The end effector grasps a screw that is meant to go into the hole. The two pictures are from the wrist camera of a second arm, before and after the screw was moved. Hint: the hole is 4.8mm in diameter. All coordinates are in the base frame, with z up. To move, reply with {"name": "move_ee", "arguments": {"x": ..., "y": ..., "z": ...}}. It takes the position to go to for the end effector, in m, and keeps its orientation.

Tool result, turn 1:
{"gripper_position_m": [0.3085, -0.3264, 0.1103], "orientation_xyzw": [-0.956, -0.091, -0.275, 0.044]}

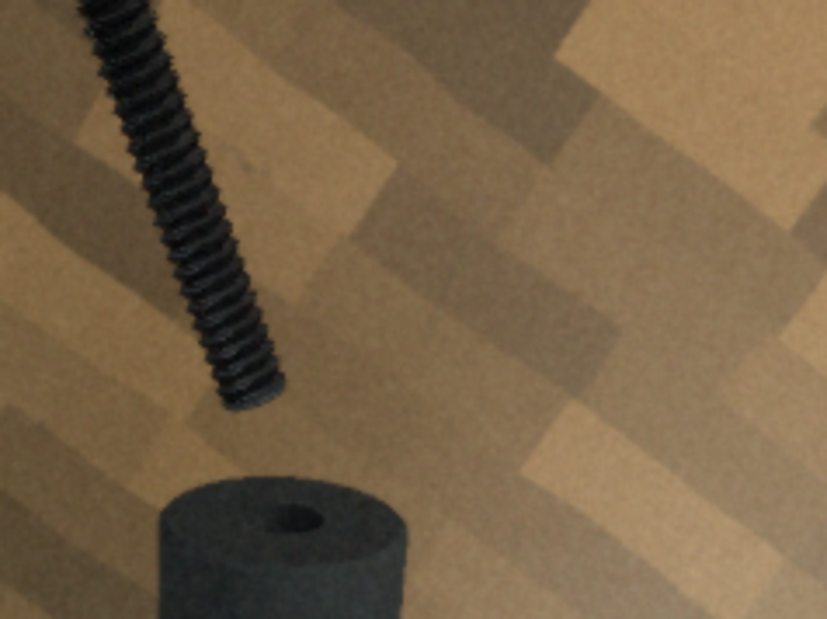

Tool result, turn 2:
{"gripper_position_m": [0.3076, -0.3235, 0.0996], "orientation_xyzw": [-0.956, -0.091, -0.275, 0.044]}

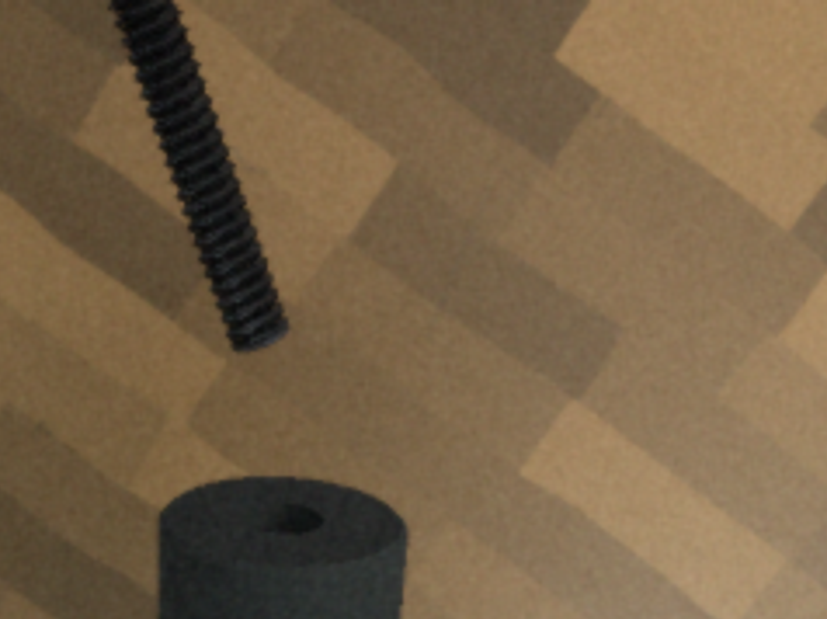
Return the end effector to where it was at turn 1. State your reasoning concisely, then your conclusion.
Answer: Now at [0.3076, -0.3235, 0.0996]
Move by [0.0009, -0.0029, 0.0107]
x: 0.3076 + 0.0009 = 0.3085
y: -0.3235 - 0.0029 = -0.3264
z: 0.0996 + 0.0107 = 0.1103
=> {"name": "move_ee", "arguments": {"x": 0.3085, "y": -0.3264, "z": 0.1103}}
